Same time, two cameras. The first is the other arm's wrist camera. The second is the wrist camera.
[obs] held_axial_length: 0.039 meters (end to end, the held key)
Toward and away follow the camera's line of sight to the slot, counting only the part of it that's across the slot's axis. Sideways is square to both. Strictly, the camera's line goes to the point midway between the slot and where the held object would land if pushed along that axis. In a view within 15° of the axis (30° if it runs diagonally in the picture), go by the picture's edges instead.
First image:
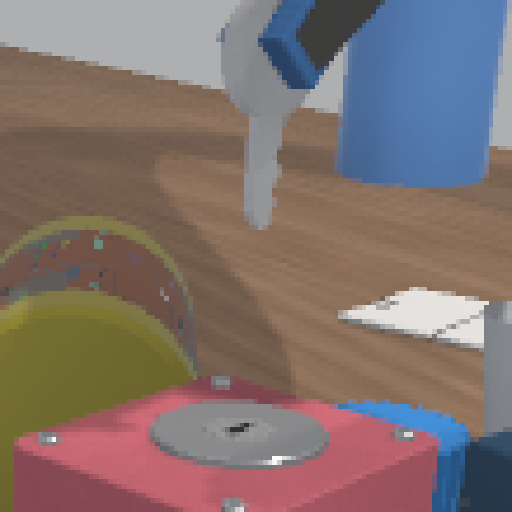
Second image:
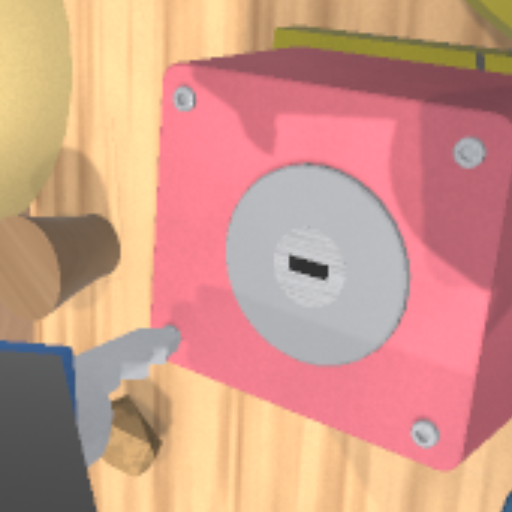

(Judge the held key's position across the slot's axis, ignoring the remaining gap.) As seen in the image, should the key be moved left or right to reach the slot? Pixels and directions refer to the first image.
Left
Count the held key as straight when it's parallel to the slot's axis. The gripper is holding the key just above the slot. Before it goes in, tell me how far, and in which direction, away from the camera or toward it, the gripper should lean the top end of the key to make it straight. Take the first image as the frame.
3 degrees, toward the camera
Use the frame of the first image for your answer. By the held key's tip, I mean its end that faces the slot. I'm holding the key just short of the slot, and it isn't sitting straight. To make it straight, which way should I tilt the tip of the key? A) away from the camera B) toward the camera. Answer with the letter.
A
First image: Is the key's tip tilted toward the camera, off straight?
Yes.
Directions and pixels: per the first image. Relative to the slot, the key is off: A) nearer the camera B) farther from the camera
B
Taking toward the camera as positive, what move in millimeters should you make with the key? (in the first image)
2 mm
